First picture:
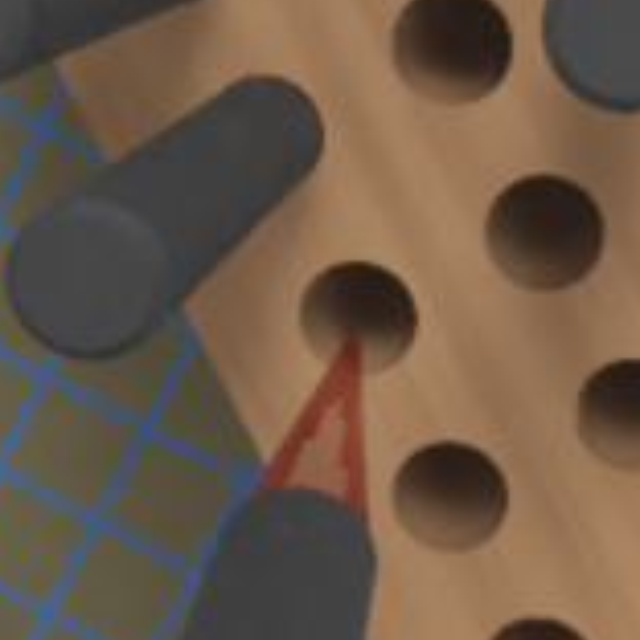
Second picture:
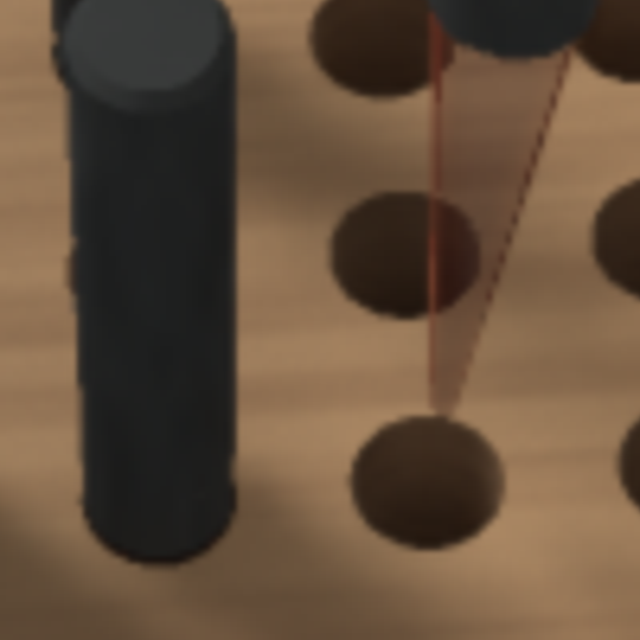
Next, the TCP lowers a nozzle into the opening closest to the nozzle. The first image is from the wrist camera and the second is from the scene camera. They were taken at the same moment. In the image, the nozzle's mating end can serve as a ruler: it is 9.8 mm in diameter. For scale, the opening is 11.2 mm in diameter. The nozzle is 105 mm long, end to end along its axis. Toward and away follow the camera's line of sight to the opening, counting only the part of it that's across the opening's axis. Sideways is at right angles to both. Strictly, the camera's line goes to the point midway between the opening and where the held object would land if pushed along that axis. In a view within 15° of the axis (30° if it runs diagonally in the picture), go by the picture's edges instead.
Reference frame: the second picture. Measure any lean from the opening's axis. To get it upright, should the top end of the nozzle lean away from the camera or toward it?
toward
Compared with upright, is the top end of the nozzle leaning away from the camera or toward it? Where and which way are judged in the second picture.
away
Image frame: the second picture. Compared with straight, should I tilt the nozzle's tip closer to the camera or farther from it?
Farther from the camera.
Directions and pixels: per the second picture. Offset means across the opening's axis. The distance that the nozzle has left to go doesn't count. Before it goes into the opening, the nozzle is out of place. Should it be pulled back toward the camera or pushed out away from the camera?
Pulled back
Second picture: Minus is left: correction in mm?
-0.7 mm
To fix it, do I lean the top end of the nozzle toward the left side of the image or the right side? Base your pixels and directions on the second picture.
Left side
